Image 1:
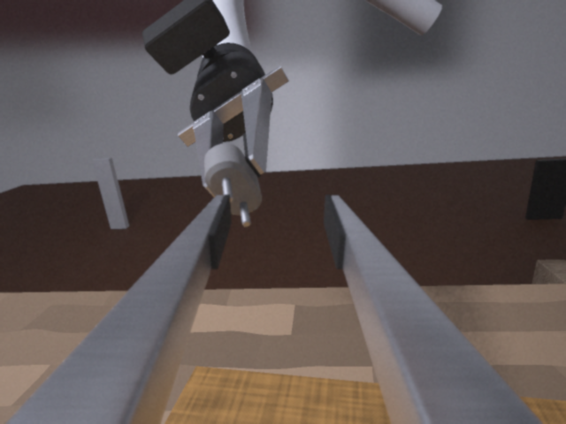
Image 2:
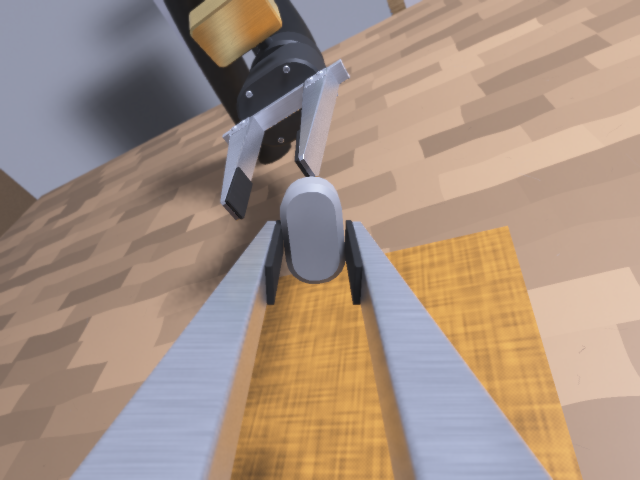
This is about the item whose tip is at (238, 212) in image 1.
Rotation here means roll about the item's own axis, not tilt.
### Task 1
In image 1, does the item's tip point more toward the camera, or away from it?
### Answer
toward

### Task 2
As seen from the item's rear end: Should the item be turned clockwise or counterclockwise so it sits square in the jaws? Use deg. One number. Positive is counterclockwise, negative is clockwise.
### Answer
-6.0

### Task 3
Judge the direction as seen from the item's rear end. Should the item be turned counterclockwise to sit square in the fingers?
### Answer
no

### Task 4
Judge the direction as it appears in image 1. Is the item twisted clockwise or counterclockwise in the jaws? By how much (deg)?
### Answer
clockwise, 6.0°

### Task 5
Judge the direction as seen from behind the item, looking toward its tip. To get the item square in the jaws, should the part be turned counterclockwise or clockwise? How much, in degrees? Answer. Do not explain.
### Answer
clockwise, 6.0°
